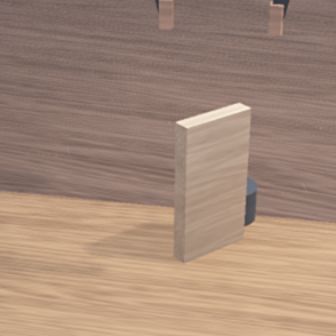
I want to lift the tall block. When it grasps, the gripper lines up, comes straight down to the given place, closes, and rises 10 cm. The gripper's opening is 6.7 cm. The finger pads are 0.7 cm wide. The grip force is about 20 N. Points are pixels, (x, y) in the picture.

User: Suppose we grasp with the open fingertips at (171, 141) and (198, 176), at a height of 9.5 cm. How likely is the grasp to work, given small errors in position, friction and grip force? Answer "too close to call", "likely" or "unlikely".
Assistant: too close to call
